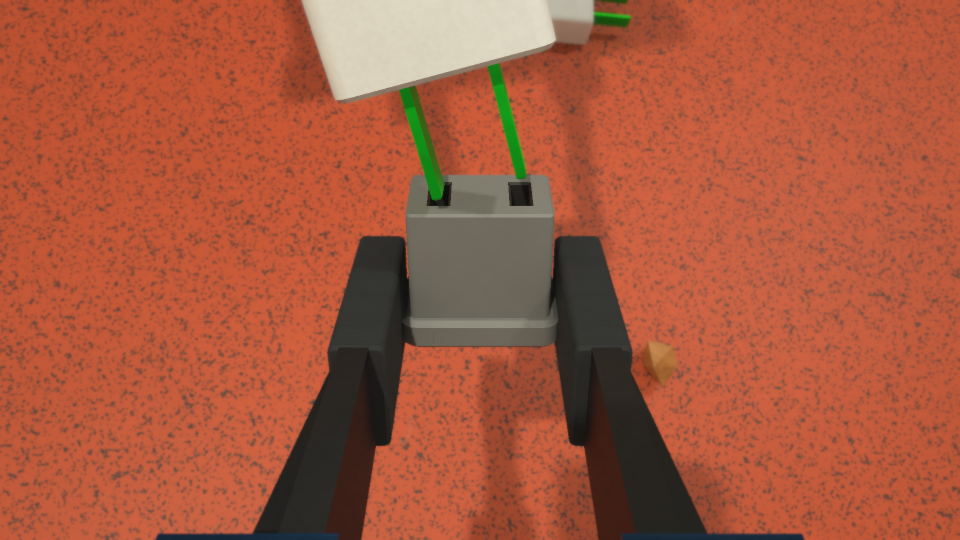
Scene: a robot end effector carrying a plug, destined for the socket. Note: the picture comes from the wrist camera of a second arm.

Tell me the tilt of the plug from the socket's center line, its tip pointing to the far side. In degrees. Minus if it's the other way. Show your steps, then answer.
If it were straight, the plug would be seen about 64° from end-on
It's seen about 73° from end-on
Its back end leans 73 - 64 = 9° to the far side, so its tip points to the near side
=> -9
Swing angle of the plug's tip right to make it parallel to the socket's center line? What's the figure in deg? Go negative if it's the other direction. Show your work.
Tip at [480, 183]
20 mm back along its center line: [443, 50]
If it were straight, that would be at [480, 50]
The difference has a component of 37.3 px left
At about 7.26 px/mm, that's 37.3 / 7.26 = 5.1 mm
Its back end leans asin(5.1 / 20) = 15° that way, so its tip points right
=> -15
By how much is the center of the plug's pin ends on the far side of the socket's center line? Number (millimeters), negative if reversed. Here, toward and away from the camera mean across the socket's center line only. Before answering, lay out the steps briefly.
Tip at [480, 183], socket at [479, 193]
Gap along the axis ≈ 4.2 mm
Pushed straight in, it lands at [480, 208]
Its miss has a component of 15.4 px to the near side
Scale that way ≈ 2.93 px/mm
Offset = 15.4 / 2.93 = 5.3 mm
=> -5.3
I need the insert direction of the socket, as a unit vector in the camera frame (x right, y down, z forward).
[0.00, 0.85, 0.52]
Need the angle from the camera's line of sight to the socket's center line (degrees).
64 degrees
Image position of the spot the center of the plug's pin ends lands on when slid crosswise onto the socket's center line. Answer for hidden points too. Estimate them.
[479, 169]
